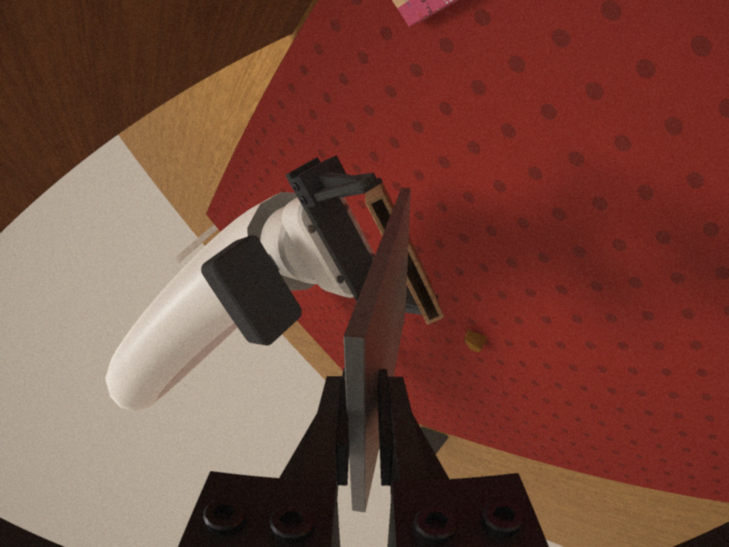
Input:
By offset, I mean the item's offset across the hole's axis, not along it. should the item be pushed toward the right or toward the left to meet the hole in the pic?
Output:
toward the right
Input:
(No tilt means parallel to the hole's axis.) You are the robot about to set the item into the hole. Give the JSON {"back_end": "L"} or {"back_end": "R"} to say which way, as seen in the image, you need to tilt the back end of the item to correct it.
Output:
{"back_end": "R"}
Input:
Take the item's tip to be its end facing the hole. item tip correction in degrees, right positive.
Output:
-11.6
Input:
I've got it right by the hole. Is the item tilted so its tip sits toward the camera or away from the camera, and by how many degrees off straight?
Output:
Tip toward the camera, 1.8°
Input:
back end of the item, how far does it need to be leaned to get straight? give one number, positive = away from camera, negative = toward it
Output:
-1.8°
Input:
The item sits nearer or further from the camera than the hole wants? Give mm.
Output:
Nearer, 4.4 mm.
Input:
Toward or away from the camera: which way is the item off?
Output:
Toward the camera
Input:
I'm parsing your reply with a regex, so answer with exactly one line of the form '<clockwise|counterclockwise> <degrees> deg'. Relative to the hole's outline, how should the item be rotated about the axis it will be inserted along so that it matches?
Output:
counterclockwise 27.1 deg
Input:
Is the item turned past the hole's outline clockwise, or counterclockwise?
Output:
clockwise
